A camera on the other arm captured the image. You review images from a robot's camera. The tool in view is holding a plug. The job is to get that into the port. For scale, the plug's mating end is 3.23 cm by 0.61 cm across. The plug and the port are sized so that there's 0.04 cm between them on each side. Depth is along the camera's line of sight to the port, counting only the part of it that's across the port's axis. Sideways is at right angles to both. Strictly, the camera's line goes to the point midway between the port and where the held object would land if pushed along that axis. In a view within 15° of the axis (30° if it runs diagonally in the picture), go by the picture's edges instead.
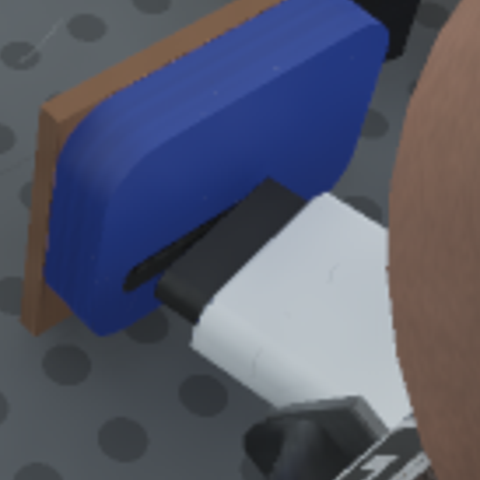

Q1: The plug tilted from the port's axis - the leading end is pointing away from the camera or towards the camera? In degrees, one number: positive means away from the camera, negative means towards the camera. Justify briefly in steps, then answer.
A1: If it were straight, the plug would be seen about 68° from end-on
It's seen about 76° from end-on
Its tail end leans 76 - 68 = 8° away from the camera, so its leading end points towards the camera
=> -8
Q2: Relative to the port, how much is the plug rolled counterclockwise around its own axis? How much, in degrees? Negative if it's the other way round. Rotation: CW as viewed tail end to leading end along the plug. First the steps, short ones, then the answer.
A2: Across its leading end, its midline runs from x=208, y=248 to x=218, y=220
Matched to the port, that would run from x=210, y=246 to x=216, y=222
So it's rolled about 9° clockwise
=> -9
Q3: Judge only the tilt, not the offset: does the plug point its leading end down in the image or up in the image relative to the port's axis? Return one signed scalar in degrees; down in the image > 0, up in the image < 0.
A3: 10
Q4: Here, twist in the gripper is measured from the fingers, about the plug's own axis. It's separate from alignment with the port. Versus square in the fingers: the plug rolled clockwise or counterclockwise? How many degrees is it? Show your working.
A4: Across its leading end, its midline runs from x=208, y=248 to x=218, y=220
Square in the fingers, that would run from x=213, y=242 to x=213, y=225
So it's rolled about 24° clockwise
=> clockwise, 24°
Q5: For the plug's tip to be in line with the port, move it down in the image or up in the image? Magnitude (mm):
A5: down, 1.3 mm
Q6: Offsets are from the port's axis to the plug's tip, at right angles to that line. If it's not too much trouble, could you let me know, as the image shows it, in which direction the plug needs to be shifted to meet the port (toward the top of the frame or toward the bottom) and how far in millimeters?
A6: Toward the bottom of the frame, 1.3 mm
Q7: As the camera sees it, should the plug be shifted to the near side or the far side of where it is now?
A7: the far side
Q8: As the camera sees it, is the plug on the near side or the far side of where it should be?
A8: the near side
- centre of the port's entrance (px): x=202, y=235
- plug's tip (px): x=213, y=234
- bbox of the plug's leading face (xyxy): [153, 176, 269, 296]
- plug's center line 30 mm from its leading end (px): x=383, y=347
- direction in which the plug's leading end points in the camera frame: [-0.76, -0.50, 0.42]
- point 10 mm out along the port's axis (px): x=246, y=277
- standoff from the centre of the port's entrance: 3.7 mm
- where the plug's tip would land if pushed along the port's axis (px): x=197, y=219
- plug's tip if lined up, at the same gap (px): x=218, y=250
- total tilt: 13°
